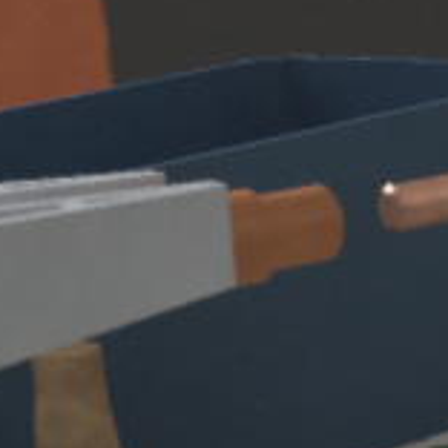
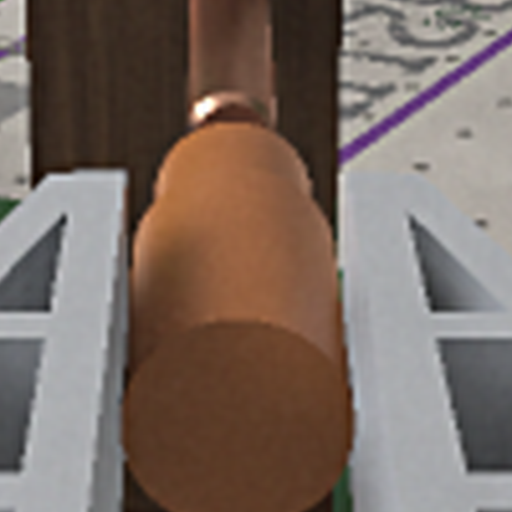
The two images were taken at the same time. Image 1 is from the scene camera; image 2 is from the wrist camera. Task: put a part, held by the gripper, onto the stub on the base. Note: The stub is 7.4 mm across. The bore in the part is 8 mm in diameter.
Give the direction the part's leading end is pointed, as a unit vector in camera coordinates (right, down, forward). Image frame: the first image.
[0.86, -0.22, 0.47]

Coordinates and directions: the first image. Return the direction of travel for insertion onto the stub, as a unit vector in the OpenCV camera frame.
[0.86, -0.22, 0.47]

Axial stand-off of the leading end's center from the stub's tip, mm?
12 mm

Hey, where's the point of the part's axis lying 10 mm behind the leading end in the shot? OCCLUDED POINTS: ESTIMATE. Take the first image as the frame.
(270, 232)

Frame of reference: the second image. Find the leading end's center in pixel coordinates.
(233, 192)

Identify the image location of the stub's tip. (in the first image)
(388, 209)

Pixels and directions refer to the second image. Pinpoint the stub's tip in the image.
(232, 138)

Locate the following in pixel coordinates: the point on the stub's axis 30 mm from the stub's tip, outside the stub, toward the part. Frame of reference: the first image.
(225, 241)

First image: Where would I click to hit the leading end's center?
(324, 221)

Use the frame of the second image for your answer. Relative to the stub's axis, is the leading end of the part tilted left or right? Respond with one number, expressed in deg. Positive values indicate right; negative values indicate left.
0

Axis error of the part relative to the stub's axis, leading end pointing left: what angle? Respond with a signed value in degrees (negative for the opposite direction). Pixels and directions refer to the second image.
0

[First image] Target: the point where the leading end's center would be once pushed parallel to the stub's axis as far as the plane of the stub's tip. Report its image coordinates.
(388, 209)

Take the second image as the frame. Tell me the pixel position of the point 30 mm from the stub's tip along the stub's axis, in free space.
(234, 289)

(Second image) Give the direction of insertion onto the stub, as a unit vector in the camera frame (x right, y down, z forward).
[0.00, -0.37, 0.93]

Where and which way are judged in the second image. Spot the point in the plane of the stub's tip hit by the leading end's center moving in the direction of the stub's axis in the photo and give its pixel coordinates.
(232, 138)

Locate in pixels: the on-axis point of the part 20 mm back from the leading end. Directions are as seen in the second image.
(235, 300)
